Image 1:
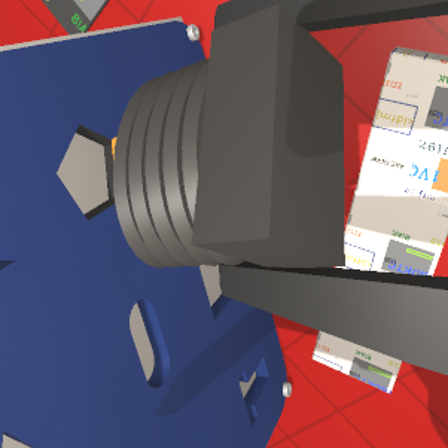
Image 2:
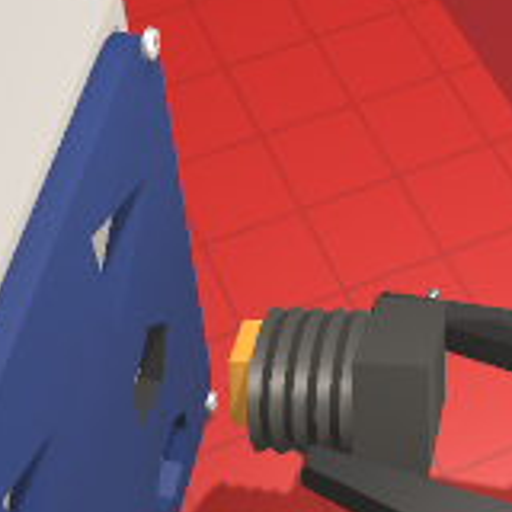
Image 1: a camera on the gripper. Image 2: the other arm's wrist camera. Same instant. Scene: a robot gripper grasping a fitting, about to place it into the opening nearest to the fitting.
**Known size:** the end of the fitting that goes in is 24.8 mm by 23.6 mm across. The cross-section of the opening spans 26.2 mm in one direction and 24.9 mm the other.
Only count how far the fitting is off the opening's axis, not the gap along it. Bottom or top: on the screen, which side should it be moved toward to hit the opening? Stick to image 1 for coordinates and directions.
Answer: top
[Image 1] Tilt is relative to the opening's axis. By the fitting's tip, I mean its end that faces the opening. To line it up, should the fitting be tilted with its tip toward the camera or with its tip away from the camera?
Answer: Tilt it 8° with its tip toward the camera.
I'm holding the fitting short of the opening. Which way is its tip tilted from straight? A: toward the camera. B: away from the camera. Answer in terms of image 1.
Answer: B
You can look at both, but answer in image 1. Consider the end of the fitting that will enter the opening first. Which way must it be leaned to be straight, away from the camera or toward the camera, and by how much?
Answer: Toward the camera, 8°
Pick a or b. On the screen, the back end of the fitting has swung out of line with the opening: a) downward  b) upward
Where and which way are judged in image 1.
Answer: b
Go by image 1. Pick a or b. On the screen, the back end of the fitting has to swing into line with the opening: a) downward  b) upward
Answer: a
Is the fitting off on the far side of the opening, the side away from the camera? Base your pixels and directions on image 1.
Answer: No
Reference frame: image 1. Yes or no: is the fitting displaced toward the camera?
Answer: Yes
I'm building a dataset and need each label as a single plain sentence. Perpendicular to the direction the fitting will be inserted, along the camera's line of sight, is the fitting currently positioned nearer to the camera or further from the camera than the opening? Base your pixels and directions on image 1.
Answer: It is positioned nearer to the camera.
